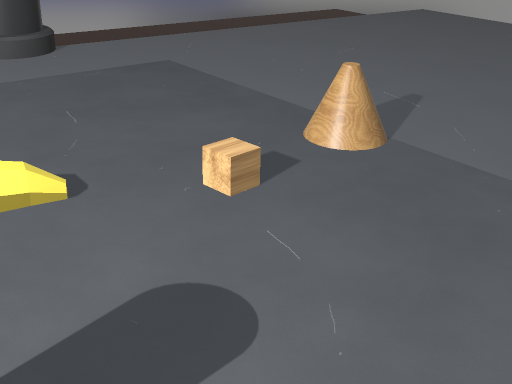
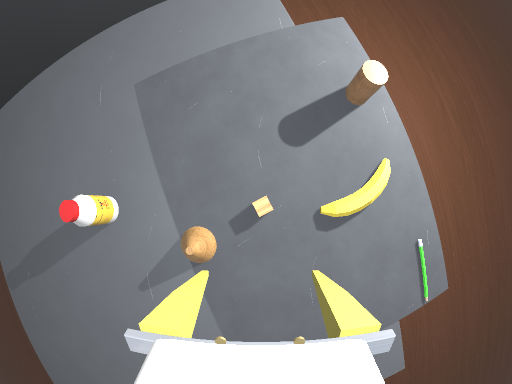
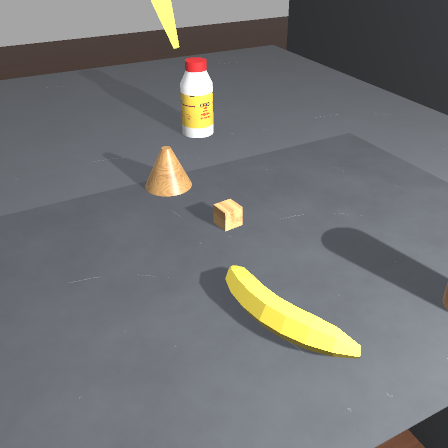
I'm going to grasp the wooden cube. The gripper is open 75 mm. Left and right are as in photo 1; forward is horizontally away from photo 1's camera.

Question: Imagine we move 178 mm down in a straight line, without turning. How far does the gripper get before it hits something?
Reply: All the way
